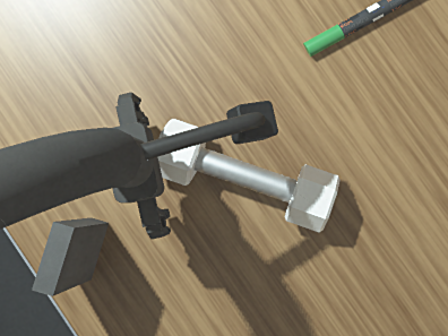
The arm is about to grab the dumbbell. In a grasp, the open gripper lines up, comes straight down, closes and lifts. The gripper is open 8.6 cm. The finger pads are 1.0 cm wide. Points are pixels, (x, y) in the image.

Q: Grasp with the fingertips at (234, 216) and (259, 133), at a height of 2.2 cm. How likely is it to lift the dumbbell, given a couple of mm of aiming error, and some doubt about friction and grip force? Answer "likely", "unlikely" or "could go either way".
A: likely
